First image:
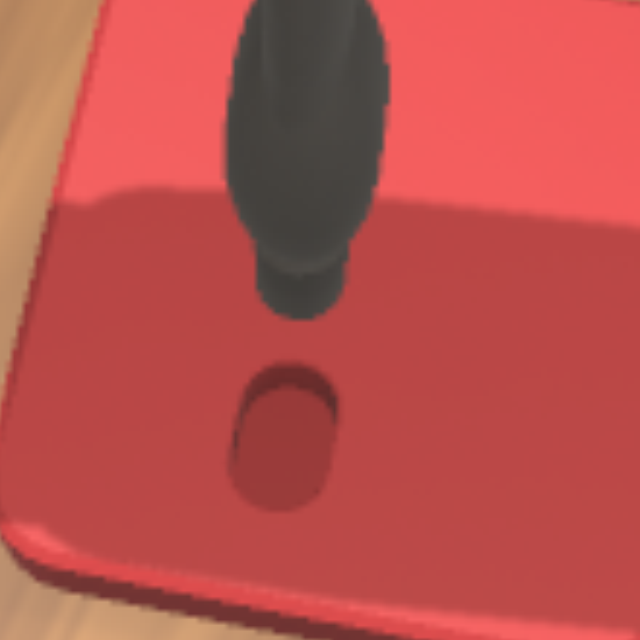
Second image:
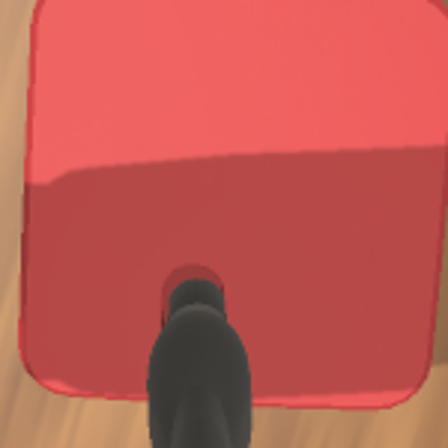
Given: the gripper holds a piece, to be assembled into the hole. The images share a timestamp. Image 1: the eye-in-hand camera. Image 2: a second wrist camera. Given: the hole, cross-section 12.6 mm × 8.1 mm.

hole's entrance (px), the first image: [283, 434]
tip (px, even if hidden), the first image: [303, 251]
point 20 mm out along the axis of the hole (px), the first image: [283, 359]
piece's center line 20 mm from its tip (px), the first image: [306, 146]
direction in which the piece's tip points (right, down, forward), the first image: [-0.09, 0.29, 0.95]
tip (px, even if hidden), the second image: [197, 322]
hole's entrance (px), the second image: [191, 310]
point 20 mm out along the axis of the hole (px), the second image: [192, 359]
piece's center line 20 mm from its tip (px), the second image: [199, 382]
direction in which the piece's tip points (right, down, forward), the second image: [0.00, -0.01, 1.00]
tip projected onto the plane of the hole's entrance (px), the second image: [195, 263]
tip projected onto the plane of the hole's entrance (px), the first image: [301, 358]
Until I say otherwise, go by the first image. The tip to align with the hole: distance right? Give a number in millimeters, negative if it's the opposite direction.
-1.4
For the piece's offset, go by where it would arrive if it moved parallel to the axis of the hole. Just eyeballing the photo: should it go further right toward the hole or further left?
It should go further left.
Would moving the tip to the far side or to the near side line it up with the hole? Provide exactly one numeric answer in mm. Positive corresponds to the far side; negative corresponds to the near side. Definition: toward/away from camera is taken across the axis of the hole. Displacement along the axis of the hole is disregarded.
-6.5
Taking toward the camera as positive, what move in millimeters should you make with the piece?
6.5 mm
